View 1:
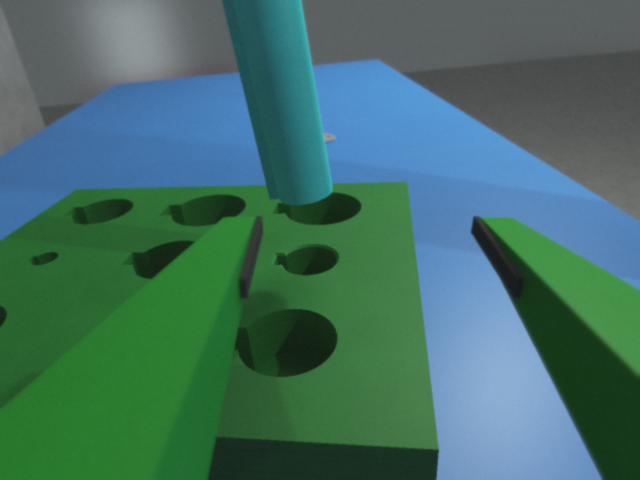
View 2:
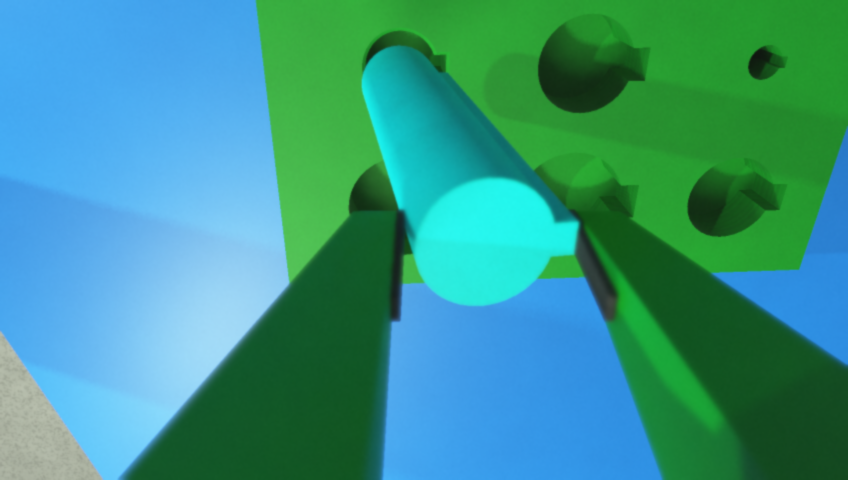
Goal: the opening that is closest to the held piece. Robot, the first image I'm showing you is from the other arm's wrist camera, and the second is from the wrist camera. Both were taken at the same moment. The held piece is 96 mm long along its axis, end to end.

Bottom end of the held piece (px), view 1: (305, 193)
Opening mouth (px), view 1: (309, 258)
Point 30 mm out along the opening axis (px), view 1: (302, 192)
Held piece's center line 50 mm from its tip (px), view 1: (278, 54)
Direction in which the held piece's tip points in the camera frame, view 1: [0.17, 0.87, 0.47]
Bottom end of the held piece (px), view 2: (399, 84)
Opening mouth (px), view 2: (400, 68)
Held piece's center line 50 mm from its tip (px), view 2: (430, 142)
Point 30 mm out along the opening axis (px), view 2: (404, 91)
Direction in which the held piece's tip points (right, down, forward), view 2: [-0.16, -0.47, 0.87]
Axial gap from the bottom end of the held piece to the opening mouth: 31 mm
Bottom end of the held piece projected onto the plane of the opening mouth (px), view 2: (395, 60)
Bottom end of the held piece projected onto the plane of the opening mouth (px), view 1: (312, 261)

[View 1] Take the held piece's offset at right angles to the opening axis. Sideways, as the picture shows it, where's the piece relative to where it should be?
Too far right

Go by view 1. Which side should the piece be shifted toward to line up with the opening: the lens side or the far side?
the far side

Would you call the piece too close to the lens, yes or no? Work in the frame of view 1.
Yes

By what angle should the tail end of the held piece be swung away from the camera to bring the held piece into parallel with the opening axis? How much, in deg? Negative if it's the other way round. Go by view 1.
-1

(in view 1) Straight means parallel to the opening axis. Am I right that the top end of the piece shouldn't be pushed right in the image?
No

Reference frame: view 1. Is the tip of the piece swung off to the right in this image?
Yes.

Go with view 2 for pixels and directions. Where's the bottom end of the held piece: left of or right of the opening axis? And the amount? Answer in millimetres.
Left, 2 mm

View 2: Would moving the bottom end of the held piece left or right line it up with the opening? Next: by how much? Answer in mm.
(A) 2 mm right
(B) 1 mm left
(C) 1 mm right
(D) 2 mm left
A

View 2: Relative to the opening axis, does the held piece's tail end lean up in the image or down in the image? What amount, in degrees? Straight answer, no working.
0 deg
